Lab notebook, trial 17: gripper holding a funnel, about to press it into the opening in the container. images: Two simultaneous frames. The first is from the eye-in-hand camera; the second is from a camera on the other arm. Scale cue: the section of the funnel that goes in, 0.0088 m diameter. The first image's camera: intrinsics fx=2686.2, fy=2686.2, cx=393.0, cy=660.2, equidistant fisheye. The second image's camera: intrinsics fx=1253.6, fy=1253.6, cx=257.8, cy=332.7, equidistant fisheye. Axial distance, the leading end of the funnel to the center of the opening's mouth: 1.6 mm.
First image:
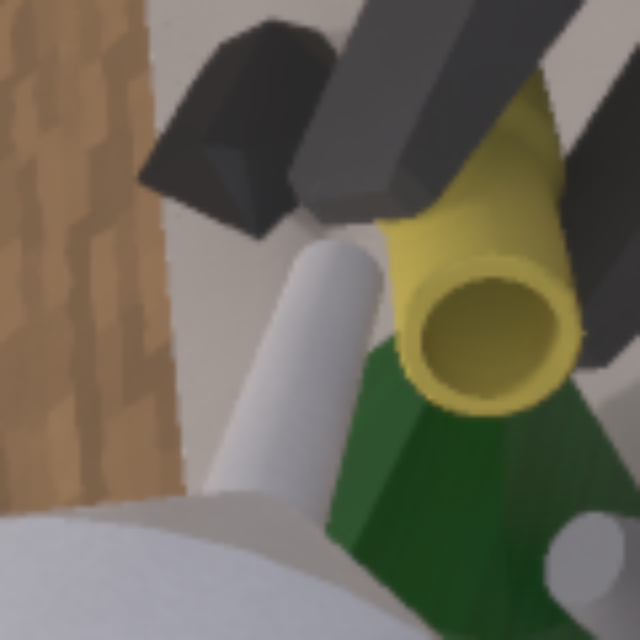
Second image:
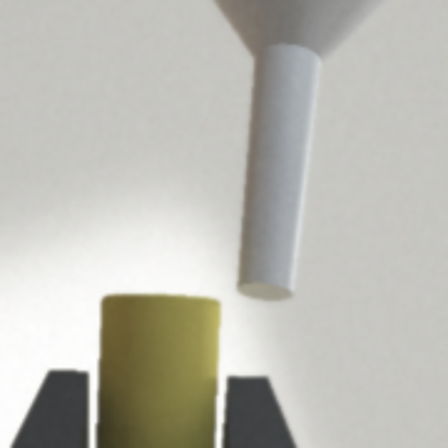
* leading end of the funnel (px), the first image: (338, 278)
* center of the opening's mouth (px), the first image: (490, 339)
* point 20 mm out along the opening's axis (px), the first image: (513, 478)
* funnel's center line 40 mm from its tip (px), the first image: (229, 617)
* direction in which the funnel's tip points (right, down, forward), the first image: [0.16, -0.65, 0.74]
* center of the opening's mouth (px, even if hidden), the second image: (161, 297)
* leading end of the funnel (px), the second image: (264, 292)
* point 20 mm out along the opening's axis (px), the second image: (168, 132)
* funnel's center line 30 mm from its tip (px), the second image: (286, 75)
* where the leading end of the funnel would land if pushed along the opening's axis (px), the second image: (264, 305)
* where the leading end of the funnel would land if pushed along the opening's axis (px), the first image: (337, 268)
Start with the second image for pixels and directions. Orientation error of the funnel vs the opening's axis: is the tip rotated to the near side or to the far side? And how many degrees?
near side, 12 degrees
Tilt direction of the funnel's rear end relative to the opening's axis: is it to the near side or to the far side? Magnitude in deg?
far side, 12 degrees
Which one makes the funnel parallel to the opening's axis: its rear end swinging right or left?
left
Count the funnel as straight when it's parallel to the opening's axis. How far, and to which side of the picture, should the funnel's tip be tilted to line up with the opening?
4° to the right
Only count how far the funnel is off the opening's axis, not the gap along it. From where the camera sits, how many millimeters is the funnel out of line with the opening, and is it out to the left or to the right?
12.5 mm, to the right
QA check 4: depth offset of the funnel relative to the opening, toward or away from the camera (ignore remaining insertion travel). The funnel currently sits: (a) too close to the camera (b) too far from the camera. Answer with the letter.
b
